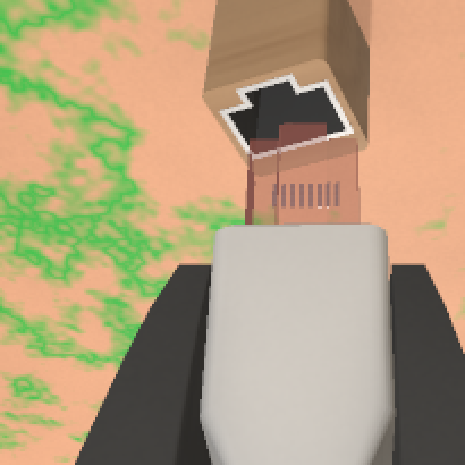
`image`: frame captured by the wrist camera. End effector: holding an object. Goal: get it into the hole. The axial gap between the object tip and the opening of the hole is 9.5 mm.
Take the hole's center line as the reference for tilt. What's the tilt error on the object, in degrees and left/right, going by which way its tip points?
2° left
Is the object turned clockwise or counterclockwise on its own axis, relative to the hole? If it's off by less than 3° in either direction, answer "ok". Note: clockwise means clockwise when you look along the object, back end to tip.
Clockwise
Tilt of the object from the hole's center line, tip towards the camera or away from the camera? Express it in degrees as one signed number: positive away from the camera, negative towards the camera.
1
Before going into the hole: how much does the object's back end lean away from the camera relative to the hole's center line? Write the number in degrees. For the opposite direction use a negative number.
-1
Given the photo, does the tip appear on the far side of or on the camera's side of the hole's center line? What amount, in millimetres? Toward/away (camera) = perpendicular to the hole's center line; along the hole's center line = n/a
4 mm to the camera's side
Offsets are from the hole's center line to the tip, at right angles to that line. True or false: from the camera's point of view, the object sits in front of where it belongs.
True
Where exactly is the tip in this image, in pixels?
[305, 159]
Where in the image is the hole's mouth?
[287, 121]
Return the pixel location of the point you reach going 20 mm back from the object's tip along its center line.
[302, 305]
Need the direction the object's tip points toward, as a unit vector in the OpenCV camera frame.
[-0.02, -0.83, 0.56]
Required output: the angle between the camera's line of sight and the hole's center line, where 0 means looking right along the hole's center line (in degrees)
44
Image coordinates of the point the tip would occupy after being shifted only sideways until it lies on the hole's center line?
[282, 181]
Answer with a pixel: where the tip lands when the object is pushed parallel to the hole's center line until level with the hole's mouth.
[308, 99]
